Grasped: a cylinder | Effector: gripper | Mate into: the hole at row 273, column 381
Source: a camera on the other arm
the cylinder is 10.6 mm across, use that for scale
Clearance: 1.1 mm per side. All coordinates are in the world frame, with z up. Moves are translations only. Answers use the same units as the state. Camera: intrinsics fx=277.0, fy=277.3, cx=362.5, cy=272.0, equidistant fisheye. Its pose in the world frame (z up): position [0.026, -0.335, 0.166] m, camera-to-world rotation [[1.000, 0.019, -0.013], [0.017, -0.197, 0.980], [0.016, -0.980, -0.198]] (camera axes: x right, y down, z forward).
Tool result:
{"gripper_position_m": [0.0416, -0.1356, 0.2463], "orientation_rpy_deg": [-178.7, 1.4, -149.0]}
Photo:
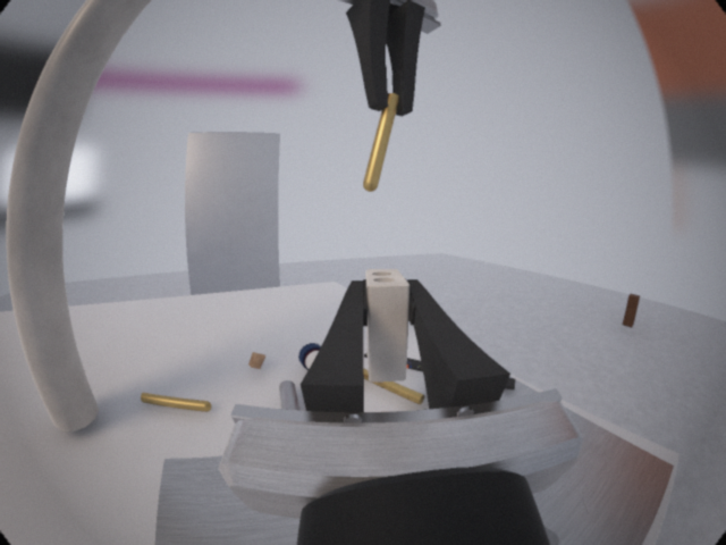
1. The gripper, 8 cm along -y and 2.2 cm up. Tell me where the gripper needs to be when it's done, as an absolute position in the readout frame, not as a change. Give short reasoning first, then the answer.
Now at [0.0416, -0.1356, 0.2463]
Move by [0.0000, -0.0800, 0.0220]
x: 0.0416 + 0.0000 = 0.0416
y: -0.1356 - 0.0800 = -0.2156
z: 0.2463 + 0.0220 = 0.2683
Final answer: [0.0416, -0.2156, 0.2683]
